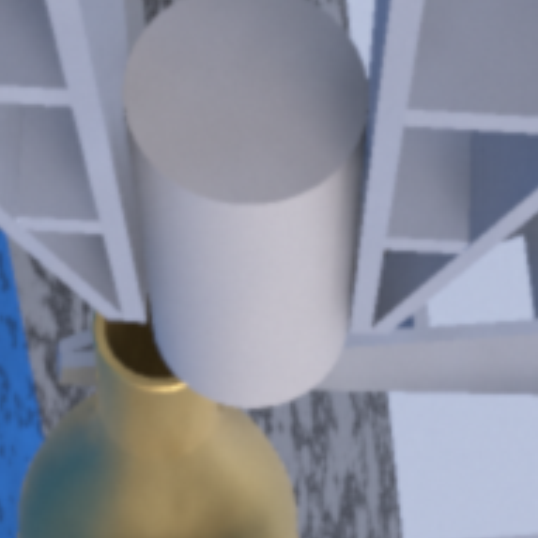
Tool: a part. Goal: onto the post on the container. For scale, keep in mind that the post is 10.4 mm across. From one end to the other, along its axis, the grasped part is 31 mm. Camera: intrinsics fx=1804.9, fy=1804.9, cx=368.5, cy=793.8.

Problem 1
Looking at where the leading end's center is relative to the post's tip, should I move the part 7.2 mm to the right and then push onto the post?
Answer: No. That move goes the wrong way. Swing the part's rear end 3° to the right and 3° nearer to the camera, pivoting on its leading end. Shift the part 7.2 mm to the left. Then push it straight on.

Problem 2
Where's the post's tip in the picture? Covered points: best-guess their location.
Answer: (157, 327)

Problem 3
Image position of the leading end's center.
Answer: (250, 318)

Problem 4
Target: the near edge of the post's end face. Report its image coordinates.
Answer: (154, 390)

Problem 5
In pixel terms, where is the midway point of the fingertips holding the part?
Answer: (249, 301)

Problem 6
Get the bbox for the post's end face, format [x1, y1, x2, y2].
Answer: [92, 266, 223, 390]

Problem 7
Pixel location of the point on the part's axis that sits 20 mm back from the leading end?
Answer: (248, 183)

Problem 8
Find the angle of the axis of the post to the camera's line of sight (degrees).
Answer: 23°

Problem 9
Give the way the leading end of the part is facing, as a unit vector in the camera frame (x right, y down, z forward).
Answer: [-0.06, 0.20, 0.98]

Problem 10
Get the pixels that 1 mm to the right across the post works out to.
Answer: 12.7

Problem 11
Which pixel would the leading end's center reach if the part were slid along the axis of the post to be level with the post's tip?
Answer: (249, 330)

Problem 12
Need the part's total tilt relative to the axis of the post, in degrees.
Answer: 4°
